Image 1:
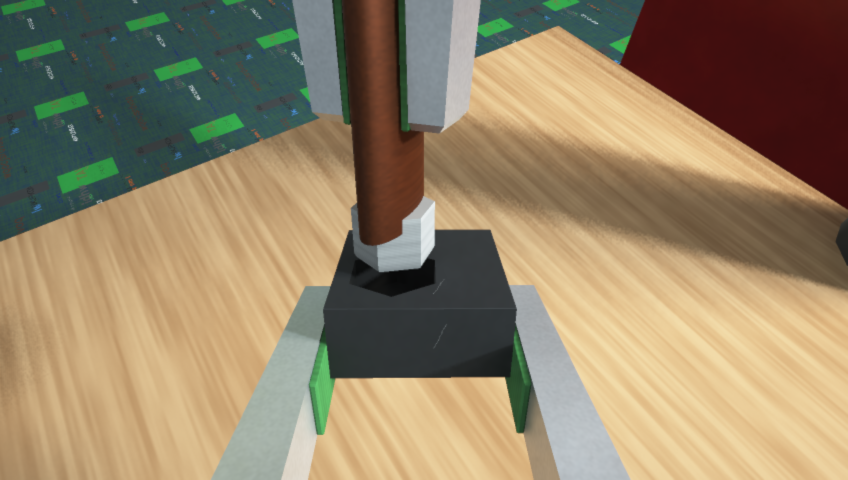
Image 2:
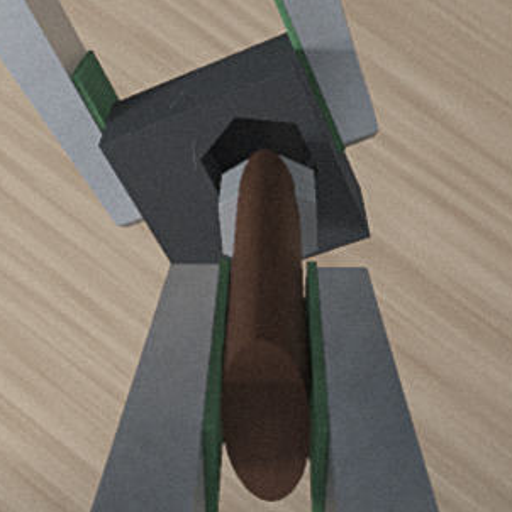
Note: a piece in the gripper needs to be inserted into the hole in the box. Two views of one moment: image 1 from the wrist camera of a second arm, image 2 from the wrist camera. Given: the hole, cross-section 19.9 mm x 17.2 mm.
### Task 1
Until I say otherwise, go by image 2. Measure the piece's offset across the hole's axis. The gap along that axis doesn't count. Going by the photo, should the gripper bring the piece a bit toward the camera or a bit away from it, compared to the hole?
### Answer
A bit toward the camera, 4.0 mm.
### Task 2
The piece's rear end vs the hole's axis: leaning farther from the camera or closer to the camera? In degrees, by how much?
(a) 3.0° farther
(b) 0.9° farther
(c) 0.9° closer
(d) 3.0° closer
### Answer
d
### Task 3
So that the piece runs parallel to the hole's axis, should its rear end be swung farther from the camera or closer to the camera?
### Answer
farther
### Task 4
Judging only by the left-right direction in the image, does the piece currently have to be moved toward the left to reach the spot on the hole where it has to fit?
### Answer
Yes
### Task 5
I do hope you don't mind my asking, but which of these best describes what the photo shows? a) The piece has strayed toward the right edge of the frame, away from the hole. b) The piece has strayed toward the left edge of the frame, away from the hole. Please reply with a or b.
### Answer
a
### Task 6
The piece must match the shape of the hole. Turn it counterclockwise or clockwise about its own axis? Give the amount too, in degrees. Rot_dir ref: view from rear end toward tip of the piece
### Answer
19.8° counterclockwise
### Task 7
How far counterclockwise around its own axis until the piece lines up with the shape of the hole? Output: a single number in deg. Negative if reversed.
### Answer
19.8
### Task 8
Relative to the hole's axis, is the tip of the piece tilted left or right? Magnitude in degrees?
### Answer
1.1° right
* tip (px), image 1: (395, 252)
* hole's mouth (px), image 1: (393, 271)
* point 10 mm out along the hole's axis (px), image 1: (392, 227)
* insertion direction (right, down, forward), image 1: [0.00, 0.90, 0.43]
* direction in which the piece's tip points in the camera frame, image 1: [0.00, 0.88, 0.48]
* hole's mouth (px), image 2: (259, 165)
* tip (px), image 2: (269, 192)
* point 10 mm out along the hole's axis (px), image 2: (259, 198)
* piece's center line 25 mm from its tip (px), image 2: (268, 280)
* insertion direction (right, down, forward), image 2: [0.02, -0.54, 0.84]
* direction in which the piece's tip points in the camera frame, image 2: [0.04, -0.49, 0.87]
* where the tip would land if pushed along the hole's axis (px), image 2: (269, 186)
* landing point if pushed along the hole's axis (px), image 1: (395, 261)
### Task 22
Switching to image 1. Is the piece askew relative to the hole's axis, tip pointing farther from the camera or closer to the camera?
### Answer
farther
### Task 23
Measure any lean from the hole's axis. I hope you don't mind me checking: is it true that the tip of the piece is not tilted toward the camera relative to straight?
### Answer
Yes
